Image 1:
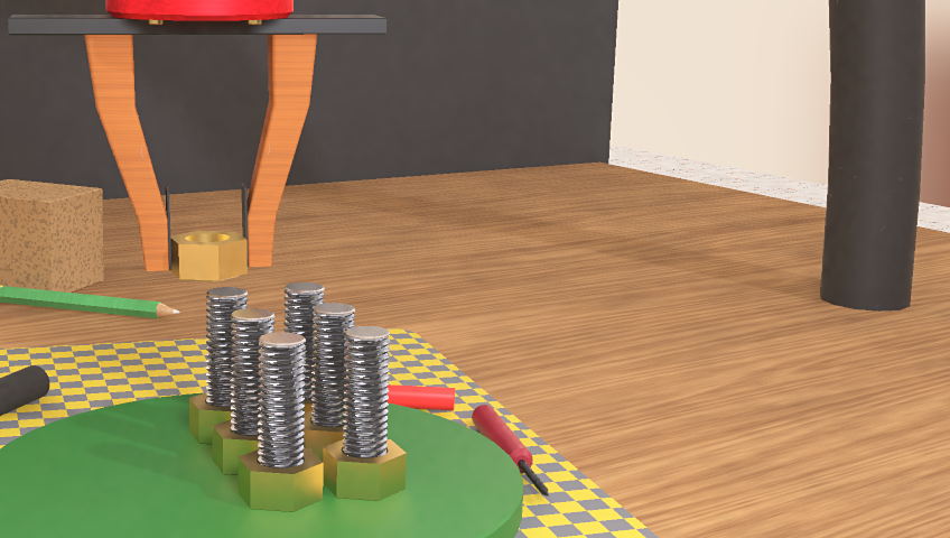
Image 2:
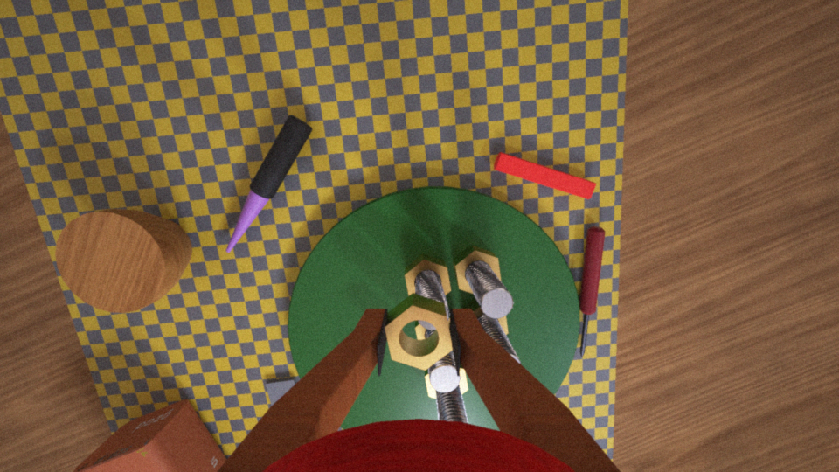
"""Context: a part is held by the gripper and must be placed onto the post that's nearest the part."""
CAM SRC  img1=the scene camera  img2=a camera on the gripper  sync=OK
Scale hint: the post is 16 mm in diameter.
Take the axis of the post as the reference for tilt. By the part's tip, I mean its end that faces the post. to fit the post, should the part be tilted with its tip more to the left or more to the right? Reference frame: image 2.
left
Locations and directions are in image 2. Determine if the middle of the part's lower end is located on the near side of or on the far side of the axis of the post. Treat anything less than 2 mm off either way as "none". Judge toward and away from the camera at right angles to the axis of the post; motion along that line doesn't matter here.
none
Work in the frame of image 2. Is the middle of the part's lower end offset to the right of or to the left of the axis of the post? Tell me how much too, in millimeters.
left, 6.8 mm
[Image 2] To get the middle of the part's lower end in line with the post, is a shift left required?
no
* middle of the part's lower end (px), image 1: (208, 273)
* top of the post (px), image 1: (227, 291)
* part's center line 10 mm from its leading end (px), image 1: (208, 247)
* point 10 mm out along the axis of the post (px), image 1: (227, 265)
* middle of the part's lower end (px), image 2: (418, 322)
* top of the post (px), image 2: (433, 315)
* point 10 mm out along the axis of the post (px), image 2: (434, 325)
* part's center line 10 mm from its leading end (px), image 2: (418, 334)
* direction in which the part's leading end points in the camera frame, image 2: [0.00, -0.21, 0.98]
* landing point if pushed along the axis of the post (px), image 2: (418, 315)
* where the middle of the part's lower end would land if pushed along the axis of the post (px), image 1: (208, 291)
